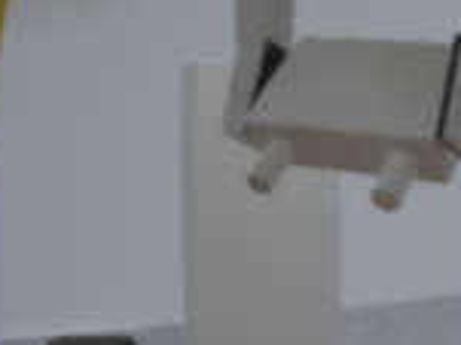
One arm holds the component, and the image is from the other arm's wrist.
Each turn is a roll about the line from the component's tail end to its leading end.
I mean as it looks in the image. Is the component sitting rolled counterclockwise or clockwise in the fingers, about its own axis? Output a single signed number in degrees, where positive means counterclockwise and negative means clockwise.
-6
